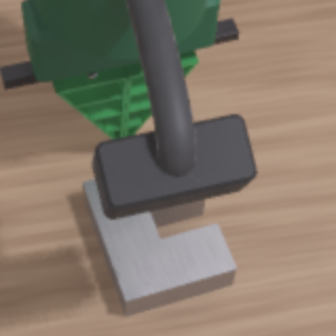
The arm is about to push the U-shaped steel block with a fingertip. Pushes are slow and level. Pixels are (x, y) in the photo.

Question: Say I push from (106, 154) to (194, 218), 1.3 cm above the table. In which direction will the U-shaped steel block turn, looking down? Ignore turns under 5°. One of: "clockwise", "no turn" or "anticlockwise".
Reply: clockwise
